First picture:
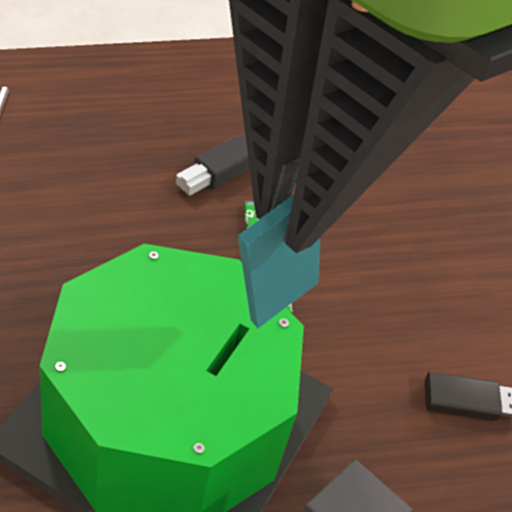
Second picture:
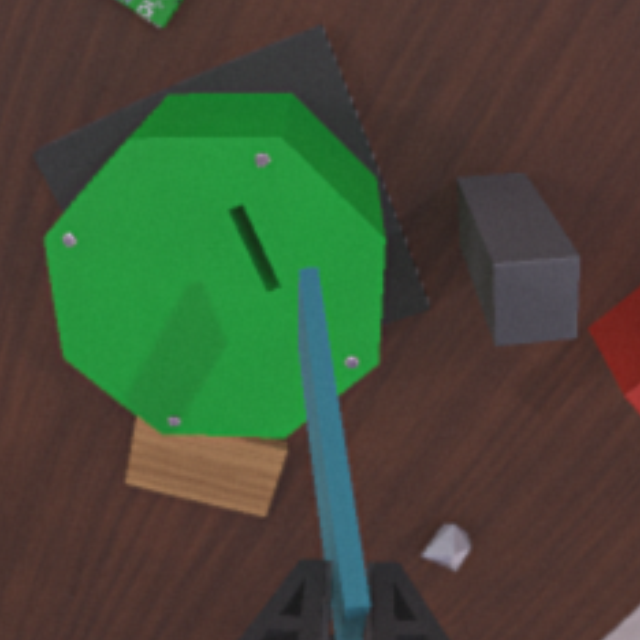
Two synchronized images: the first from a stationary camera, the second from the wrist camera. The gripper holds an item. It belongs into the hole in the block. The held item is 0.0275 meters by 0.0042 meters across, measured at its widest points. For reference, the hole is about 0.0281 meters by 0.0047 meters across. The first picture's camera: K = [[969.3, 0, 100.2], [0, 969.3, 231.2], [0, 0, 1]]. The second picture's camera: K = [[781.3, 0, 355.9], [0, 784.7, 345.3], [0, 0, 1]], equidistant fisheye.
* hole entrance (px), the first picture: (228, 349)
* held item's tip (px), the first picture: (284, 301)
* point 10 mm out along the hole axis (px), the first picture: (231, 334)
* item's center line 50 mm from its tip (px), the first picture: (281, 248)
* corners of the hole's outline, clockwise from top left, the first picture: (239, 323), (249, 328), (216, 376), (205, 370)
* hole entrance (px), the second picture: (255, 249)
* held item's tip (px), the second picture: (307, 309)
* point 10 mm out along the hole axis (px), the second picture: (251, 264)
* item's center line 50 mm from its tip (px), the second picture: (333, 502)
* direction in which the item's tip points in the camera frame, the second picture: [-0.14, -0.77, 0.62]
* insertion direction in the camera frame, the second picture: [-0.02, -0.51, 0.86]
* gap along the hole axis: 0.046 m
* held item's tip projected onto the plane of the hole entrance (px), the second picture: (312, 232)
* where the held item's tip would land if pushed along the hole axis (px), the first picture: (265, 372)

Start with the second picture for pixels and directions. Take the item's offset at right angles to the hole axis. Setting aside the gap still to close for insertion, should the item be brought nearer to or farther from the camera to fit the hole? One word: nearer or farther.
farther

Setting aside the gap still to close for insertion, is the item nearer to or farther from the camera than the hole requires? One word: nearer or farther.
nearer

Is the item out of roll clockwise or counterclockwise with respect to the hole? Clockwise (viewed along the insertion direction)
clockwise

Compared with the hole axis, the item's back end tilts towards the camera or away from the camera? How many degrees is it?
away, 19°

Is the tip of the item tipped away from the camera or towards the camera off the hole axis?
towards

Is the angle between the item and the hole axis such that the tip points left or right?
left

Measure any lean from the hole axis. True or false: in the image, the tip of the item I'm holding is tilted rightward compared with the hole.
False

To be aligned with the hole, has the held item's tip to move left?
yes

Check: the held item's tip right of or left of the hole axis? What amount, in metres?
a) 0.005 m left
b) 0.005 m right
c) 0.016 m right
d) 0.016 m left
c

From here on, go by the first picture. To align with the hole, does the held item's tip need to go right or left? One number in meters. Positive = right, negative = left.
-0.016

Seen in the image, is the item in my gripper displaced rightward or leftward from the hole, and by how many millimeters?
Rightward, 16 mm
